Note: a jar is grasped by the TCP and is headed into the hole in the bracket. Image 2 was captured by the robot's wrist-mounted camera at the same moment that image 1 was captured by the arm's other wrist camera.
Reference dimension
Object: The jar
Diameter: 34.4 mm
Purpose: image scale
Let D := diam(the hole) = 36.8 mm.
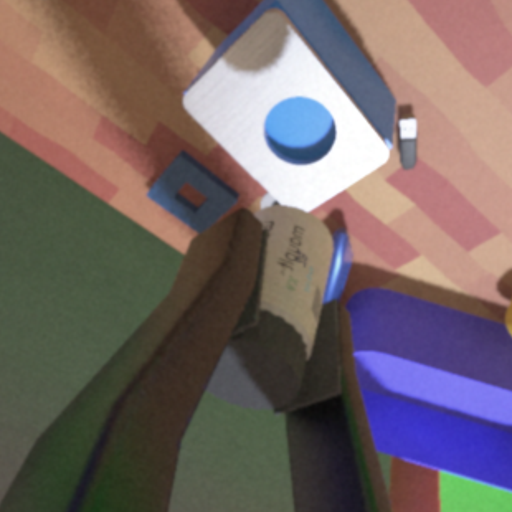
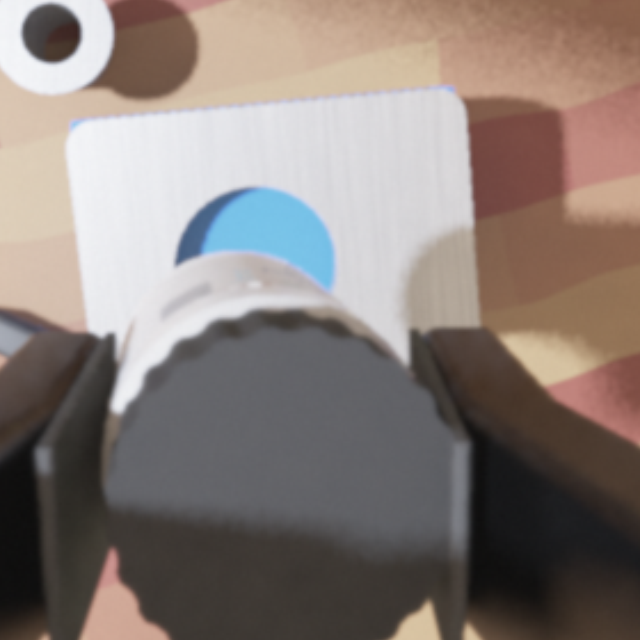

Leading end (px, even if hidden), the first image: (288, 240)
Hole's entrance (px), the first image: (299, 132)
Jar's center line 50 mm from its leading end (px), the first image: (254, 341)
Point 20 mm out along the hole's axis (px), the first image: (295, 152)
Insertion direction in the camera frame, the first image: [0.15, -0.68, 0.72]
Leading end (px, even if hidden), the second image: (235, 363)
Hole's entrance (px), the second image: (255, 267)
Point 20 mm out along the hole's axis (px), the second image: (258, 284)
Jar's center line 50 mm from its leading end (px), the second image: (272, 463)
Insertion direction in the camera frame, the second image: [-0.07, -0.13, 0.99]
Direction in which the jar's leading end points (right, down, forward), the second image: [-0.13, -0.08, 0.99]
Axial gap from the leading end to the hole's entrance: 79 mm
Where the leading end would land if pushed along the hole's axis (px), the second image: (231, 271)
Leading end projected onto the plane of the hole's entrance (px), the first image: (307, 140)
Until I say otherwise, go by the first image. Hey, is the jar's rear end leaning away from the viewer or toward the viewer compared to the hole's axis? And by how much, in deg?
0 degrees
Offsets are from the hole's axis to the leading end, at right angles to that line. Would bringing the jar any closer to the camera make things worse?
No
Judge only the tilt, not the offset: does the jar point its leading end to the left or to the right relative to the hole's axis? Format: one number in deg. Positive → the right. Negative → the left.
5
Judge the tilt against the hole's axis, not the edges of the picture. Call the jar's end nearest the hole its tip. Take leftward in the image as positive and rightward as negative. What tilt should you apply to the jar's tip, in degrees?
5°
